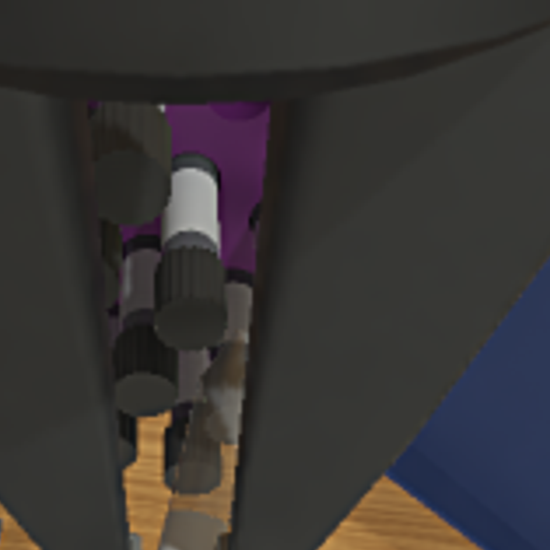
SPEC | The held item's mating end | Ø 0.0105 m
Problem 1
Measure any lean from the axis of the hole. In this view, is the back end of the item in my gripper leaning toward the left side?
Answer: Yes
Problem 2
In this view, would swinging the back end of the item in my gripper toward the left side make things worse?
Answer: Yes
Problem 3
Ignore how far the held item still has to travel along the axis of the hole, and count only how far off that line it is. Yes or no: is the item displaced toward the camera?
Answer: No
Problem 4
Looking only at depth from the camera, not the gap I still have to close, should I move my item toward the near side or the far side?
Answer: Toward the near side.
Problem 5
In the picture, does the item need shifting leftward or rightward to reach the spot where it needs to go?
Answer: It needs shifting rightward.
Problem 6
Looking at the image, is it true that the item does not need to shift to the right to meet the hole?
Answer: No
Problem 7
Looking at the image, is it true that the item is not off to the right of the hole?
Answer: Yes
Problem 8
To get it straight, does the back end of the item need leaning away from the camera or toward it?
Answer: Toward the camera
